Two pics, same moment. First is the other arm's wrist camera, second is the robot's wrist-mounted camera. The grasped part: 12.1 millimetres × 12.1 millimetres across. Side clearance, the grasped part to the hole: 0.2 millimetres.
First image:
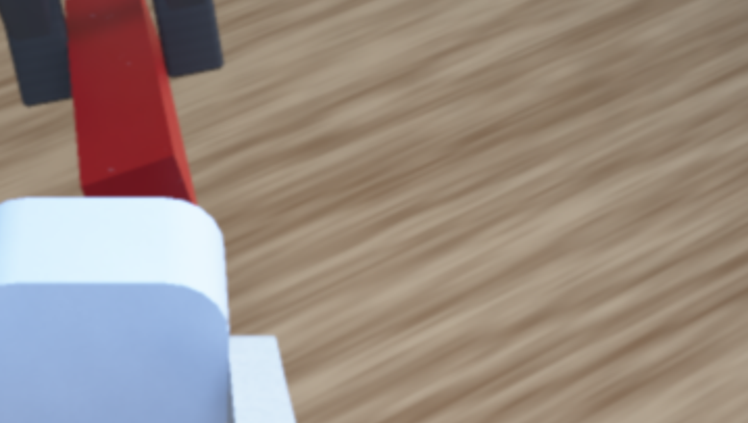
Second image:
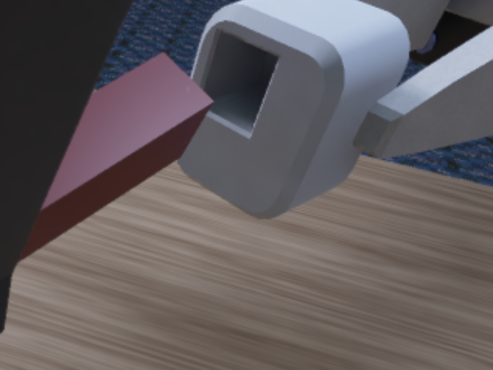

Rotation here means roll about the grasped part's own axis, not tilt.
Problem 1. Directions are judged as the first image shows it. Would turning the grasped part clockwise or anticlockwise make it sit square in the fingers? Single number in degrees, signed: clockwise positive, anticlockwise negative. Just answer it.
8
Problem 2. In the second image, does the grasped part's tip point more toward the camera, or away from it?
Away
